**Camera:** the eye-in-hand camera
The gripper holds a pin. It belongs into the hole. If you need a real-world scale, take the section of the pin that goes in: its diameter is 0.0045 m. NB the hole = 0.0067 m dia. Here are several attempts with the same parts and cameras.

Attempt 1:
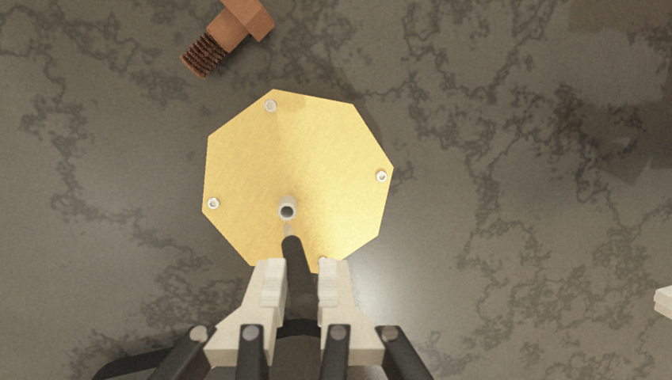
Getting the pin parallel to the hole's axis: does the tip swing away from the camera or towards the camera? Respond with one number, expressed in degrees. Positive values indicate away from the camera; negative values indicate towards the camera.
0

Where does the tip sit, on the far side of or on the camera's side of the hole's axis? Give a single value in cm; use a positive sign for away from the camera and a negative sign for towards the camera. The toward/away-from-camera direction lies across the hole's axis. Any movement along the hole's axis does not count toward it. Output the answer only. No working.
0.35
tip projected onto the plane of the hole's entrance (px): [286, 218]
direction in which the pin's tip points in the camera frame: [-0.23, -0.29, 0.93]

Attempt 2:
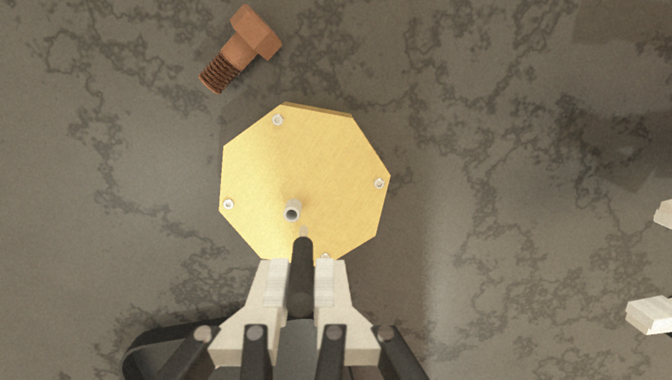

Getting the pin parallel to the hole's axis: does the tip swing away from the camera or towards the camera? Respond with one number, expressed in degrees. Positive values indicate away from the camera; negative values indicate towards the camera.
-5

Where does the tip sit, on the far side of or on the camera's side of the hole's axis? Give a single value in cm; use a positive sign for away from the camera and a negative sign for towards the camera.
-0.78
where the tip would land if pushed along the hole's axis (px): [307, 206]
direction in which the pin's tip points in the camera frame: [-0.08, -0.26, 0.96]
